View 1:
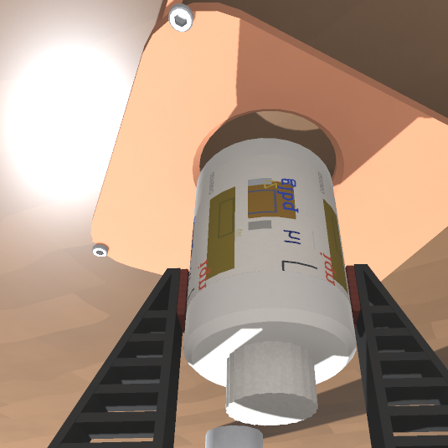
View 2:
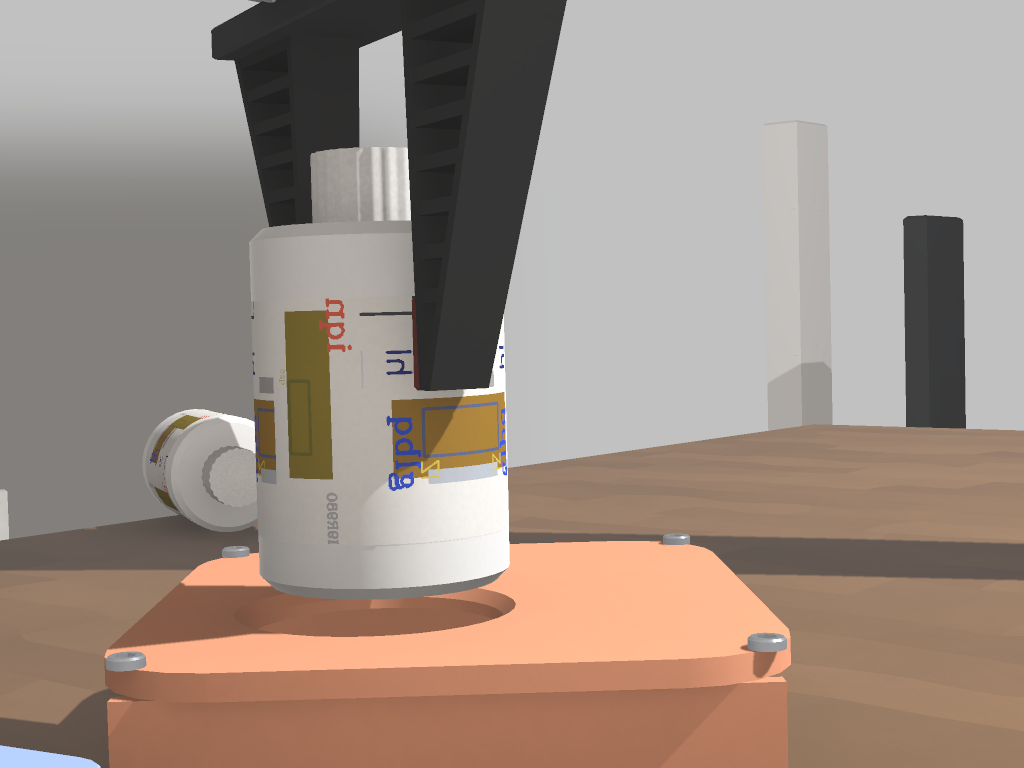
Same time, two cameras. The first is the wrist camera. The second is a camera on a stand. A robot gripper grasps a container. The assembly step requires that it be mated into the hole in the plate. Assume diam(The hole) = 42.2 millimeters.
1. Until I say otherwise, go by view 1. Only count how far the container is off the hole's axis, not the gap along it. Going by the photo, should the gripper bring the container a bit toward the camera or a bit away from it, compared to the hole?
A bit toward the camera, 1.3 mm.

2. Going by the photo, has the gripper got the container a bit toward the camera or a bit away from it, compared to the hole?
A bit away from the camera, 1.3 mm.

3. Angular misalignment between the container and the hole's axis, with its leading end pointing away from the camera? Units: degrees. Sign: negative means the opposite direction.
0

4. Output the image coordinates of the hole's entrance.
(268, 176)

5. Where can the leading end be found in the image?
(264, 190)

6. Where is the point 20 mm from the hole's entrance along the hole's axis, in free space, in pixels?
(270, 224)

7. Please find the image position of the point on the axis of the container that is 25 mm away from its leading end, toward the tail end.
(266, 254)

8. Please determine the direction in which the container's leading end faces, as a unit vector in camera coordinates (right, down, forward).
[-0.02, -0.83, 0.55]

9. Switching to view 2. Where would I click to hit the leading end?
(385, 579)

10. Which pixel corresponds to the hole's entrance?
(375, 607)

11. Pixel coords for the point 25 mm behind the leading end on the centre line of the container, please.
(381, 427)

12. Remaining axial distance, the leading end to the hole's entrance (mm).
4.7 mm

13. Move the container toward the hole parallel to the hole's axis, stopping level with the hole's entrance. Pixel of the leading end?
(386, 608)

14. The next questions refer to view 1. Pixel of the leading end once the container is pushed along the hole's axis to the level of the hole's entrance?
(263, 179)
